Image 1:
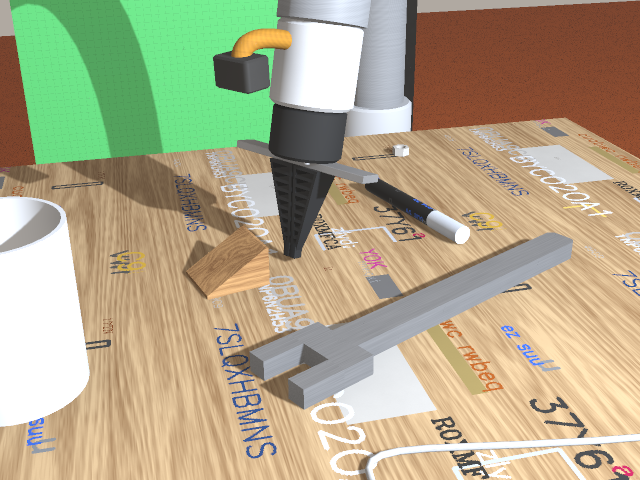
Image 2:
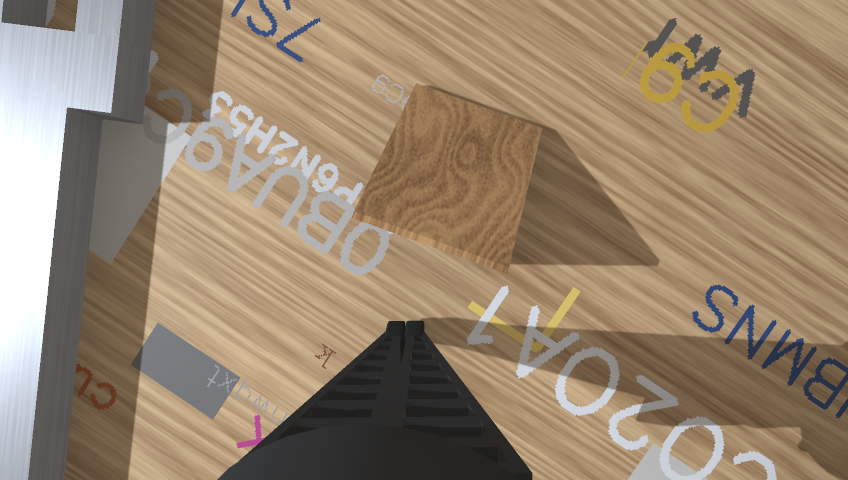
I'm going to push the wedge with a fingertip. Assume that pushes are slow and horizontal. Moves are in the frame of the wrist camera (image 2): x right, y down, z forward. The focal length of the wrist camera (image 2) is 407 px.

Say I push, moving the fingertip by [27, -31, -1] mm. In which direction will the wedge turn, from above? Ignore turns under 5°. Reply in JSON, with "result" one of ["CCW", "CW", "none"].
{"result": "CCW"}
